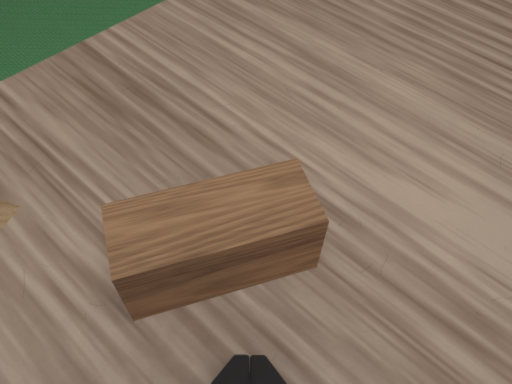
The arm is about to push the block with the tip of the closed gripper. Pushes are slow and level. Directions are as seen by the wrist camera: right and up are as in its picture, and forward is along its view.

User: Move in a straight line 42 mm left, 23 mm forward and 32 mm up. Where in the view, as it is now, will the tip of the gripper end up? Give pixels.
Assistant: (154, 268)

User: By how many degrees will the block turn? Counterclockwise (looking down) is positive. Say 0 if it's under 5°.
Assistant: -24

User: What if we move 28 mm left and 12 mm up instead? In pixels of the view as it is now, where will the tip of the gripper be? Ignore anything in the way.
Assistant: (178, 329)

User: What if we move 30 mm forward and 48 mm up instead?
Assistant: (250, 230)

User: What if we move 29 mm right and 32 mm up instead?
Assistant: (323, 277)
